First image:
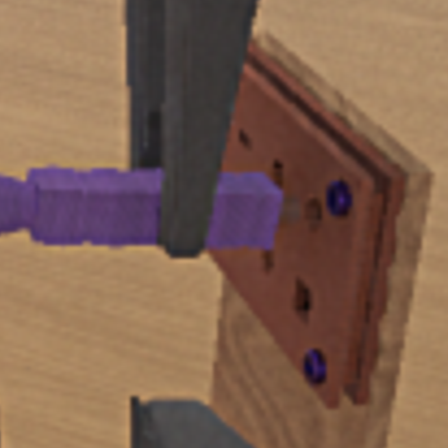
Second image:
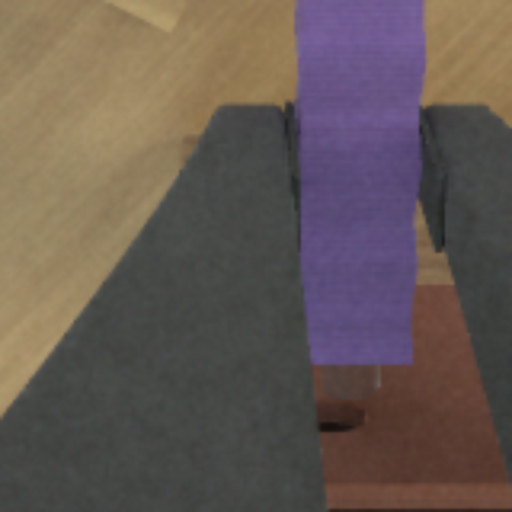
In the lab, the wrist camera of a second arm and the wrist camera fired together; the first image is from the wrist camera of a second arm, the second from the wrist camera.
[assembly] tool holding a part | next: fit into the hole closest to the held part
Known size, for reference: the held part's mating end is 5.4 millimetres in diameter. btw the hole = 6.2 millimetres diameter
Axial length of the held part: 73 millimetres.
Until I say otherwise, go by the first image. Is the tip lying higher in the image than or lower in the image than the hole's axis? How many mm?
0.6 mm higher
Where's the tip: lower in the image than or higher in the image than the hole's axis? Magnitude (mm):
0.6 mm higher
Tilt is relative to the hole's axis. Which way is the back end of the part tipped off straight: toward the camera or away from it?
The back end is tipped toward the camera.
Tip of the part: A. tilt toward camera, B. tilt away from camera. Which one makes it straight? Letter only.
A
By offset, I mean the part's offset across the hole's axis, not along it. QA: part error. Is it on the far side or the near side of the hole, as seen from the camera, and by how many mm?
Far side, 1.4 mm
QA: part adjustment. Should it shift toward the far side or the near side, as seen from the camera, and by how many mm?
Near side, 1.4 mm
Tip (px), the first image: (294, 210)
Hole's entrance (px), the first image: (314, 212)
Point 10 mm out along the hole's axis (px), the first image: (259, 216)
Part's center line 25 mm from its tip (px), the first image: (158, 208)
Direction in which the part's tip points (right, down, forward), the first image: [0.98, -0.01, 0.22]
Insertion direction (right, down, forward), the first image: [0.98, -0.09, 0.17]
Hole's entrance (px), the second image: (331, 415)
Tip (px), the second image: (348, 385)
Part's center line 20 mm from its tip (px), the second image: (354, 186)
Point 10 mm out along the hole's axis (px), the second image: (333, 314)
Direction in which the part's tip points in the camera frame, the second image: [0.00, 0.93, 0.38]
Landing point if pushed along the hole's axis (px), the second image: (348, 415)
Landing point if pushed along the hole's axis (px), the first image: (310, 209)
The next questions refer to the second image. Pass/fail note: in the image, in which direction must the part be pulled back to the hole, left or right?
Left
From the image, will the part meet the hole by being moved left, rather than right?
Yes
